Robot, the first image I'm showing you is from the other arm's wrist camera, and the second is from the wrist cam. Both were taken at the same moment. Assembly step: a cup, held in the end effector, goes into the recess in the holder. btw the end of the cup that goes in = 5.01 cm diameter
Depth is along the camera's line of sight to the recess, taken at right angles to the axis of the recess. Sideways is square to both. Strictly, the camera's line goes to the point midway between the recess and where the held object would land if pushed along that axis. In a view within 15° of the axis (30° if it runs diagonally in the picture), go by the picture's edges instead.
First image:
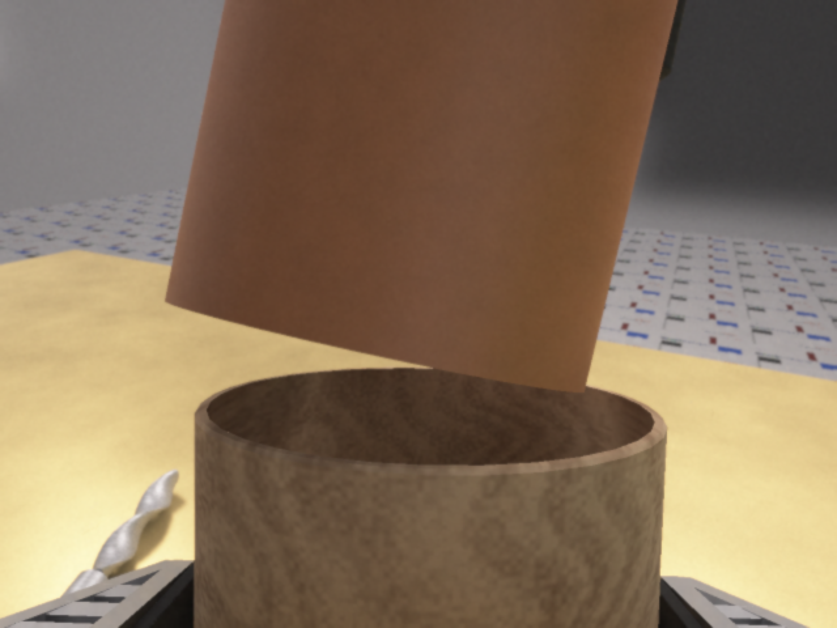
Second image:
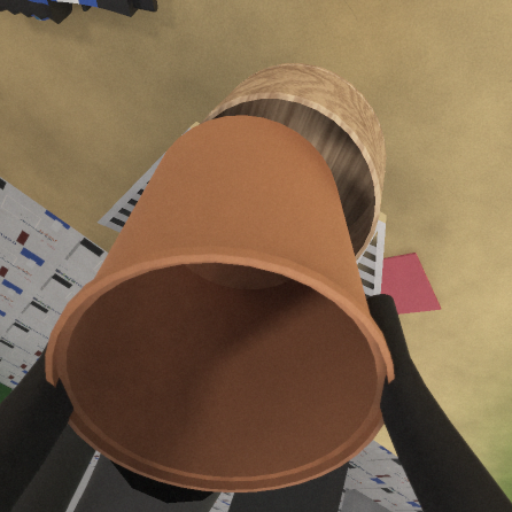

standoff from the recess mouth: 0.7 cm
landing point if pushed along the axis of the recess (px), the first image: (378, 402)
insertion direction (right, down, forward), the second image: [0.20, -0.66, 0.72]
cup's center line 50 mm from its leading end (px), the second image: (231, 335)
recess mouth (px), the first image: (429, 399)
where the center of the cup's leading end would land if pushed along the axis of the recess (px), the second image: (252, 202)
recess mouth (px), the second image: (276, 204)
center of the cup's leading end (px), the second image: (245, 214)
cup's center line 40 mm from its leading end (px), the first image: (447, 32)
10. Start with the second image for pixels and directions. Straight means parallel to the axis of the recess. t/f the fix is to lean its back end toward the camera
false
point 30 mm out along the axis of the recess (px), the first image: (434, 163)
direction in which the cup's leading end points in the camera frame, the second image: [0.00, -0.67, 0.74]
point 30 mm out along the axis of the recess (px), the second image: (248, 261)
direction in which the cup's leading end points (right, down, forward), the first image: [-0.21, 0.98, -0.02]
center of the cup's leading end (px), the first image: (379, 343)
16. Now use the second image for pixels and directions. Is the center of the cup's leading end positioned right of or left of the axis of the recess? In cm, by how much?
left, 0.6 cm
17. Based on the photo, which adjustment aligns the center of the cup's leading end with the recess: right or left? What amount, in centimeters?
right, 0.6 cm
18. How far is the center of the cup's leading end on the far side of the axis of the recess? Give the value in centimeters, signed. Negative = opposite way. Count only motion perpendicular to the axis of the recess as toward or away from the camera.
0.3
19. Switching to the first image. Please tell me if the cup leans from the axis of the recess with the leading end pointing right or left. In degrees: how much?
left, 11 degrees
